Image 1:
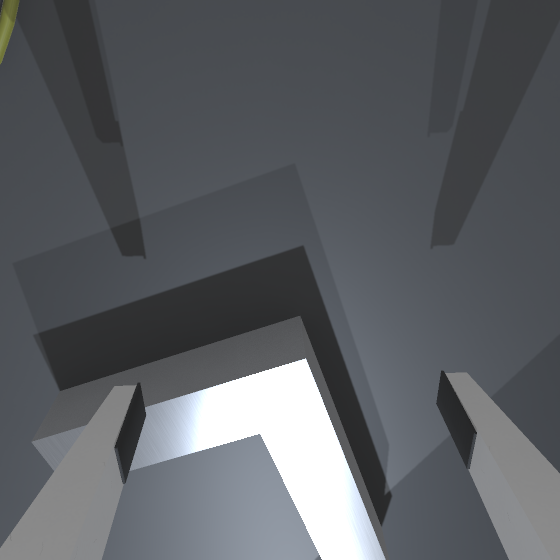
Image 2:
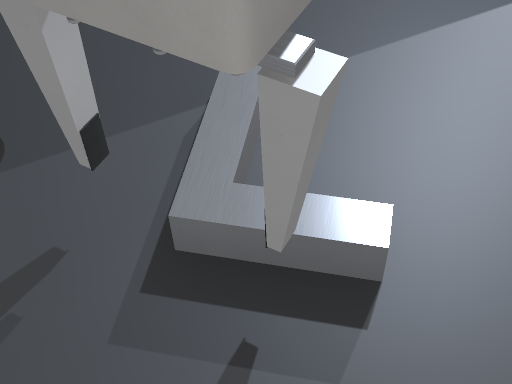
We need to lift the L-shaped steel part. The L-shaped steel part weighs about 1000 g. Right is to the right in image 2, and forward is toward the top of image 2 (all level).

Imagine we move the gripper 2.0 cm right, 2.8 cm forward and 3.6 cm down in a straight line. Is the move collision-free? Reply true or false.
false
